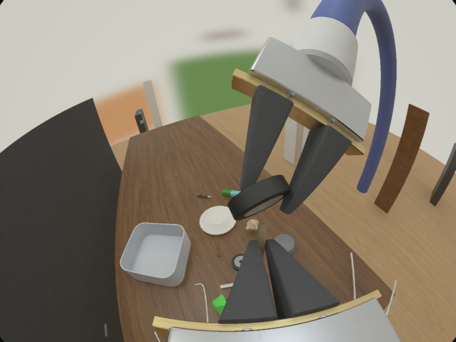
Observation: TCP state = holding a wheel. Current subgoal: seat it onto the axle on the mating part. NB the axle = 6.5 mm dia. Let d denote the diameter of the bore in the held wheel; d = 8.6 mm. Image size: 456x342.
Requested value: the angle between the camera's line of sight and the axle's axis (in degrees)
77
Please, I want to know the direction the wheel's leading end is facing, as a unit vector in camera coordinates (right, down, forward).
[0.41, 0.83, -0.39]
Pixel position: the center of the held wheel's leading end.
x=263, y=206
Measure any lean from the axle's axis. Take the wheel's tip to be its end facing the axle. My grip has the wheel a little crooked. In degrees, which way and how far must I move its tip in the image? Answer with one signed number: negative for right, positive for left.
30°
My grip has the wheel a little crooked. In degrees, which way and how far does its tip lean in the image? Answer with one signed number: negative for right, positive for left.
-30°
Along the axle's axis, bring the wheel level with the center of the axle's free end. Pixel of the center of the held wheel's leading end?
x=262, y=226
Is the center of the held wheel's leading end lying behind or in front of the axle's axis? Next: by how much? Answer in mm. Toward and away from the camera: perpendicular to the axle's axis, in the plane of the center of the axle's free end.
Hard to tell from this view: somewhere between 15 mm in front and 1 mm in front. A closer look or another angle would help.
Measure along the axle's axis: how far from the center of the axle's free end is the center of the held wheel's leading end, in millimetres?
14 mm
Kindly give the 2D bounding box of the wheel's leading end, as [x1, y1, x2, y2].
[234, 189, 291, 221]
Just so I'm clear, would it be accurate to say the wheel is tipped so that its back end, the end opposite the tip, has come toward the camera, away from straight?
No
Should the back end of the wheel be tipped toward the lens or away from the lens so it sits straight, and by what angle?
Toward the lens, 16°
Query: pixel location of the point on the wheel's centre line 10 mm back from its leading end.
x=257, y=193
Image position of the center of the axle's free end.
x=262, y=223
